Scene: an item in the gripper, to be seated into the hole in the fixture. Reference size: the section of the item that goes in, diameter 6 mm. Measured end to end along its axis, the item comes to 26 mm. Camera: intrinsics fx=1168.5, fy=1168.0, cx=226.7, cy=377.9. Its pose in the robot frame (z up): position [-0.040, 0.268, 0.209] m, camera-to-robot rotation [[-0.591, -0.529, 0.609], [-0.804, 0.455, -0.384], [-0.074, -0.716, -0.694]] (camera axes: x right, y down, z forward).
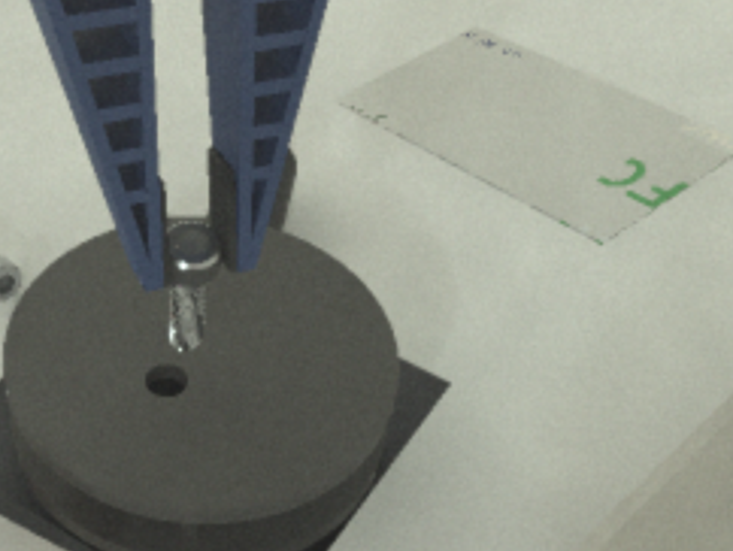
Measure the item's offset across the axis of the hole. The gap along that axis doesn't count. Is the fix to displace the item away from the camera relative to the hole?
No

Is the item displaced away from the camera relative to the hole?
Yes

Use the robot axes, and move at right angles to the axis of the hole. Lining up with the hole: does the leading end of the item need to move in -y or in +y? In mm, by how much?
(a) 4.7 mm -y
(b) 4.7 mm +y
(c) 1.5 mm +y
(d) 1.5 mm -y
b

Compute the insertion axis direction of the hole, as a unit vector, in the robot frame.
[0.14, 0.05, -0.99]

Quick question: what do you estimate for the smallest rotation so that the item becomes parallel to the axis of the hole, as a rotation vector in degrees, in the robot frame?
[5, 9, 1]

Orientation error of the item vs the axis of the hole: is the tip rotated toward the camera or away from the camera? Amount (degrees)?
Away, 10°

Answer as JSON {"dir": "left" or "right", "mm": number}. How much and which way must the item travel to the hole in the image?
{"dir": "left", "mm": 2.9}

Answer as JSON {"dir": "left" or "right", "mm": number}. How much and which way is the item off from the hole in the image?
{"dir": "right", "mm": 2.9}

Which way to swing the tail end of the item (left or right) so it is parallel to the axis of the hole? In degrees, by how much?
Left, 1°

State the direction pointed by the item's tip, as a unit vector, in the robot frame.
[0.29, -0.03, -0.96]

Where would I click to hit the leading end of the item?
[184, 336]

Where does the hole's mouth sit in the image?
[166, 380]

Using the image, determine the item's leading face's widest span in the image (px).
34 px

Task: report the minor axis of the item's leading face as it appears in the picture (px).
28 px

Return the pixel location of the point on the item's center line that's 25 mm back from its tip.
[192, 247]

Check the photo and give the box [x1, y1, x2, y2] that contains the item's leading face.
[167, 322, 201, 351]

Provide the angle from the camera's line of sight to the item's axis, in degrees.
33°

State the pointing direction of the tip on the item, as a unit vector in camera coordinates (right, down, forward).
[-0.08, 0.52, 0.85]

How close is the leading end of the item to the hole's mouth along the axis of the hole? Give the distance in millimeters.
6.8 mm

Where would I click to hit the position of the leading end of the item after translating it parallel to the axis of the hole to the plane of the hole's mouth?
[183, 363]

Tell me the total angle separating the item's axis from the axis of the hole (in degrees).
10°
